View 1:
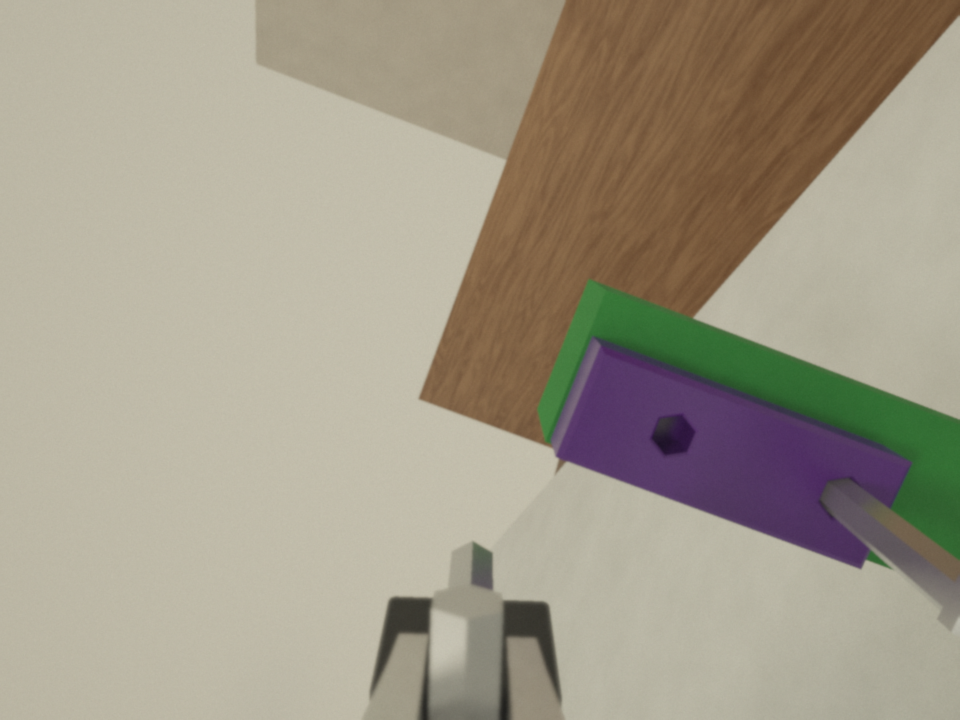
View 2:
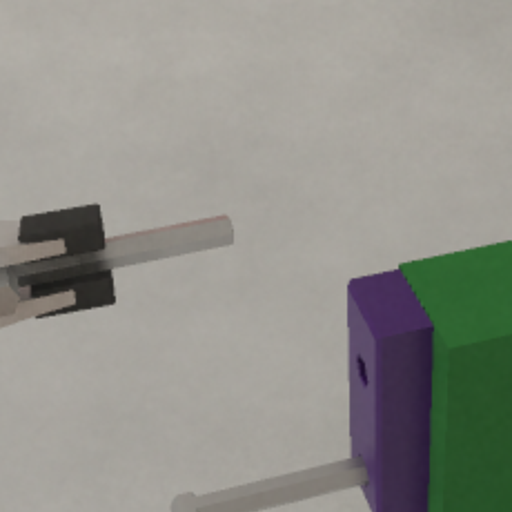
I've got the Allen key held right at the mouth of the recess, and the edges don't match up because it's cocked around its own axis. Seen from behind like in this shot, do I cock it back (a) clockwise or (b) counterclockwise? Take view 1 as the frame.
a

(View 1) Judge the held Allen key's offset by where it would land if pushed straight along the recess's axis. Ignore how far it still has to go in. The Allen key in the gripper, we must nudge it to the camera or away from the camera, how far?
To the camera, 2.3 mm.

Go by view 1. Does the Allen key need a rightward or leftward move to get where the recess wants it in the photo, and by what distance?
Rightward, 36.7 mm
